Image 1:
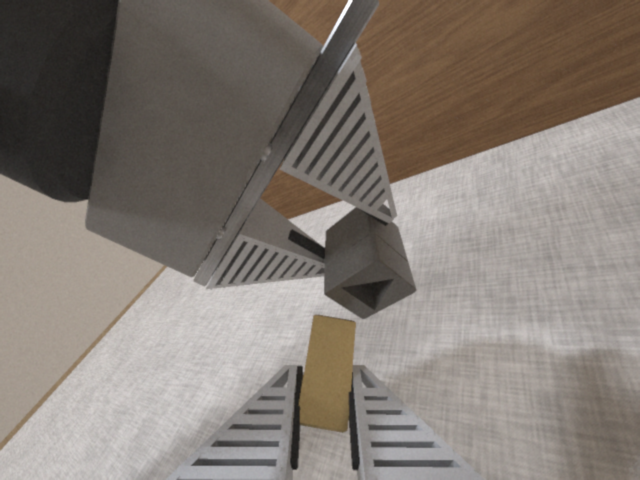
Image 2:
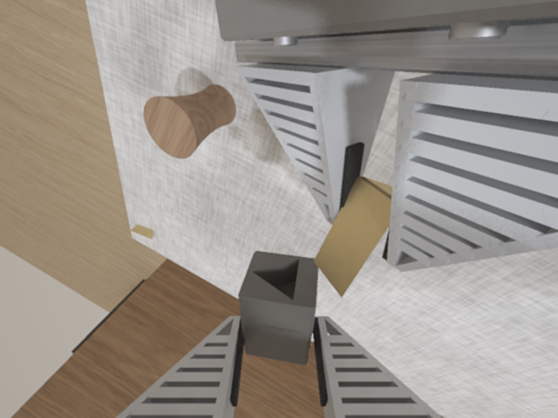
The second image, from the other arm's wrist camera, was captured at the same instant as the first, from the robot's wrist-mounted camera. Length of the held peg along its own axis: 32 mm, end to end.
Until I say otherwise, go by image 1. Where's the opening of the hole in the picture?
(369, 292)
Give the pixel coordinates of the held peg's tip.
(333, 320)
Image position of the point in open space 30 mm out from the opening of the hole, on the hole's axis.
(381, 387)
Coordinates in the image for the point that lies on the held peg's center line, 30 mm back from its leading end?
(321, 419)
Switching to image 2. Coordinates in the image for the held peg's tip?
(335, 277)
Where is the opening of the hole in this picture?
(281, 275)
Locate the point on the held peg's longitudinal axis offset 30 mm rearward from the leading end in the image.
(385, 196)
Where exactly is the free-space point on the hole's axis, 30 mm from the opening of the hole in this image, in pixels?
(283, 197)
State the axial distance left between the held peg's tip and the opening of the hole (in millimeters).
2.3 mm
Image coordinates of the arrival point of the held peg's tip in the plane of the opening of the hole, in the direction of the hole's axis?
(334, 282)
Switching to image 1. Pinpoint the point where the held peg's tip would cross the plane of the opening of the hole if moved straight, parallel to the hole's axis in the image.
(333, 314)
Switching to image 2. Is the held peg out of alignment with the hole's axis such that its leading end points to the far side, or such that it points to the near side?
Near side
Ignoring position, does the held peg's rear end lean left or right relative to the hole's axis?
Right
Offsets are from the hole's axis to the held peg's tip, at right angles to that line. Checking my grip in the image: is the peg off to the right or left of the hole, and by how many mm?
Right, 17.1 mm
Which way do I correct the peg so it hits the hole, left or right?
left
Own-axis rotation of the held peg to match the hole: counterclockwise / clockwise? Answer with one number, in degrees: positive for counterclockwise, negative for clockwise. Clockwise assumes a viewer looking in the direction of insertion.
23
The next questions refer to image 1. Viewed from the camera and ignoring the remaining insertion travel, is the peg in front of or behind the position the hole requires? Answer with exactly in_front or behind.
behind
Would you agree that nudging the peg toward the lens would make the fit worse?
No
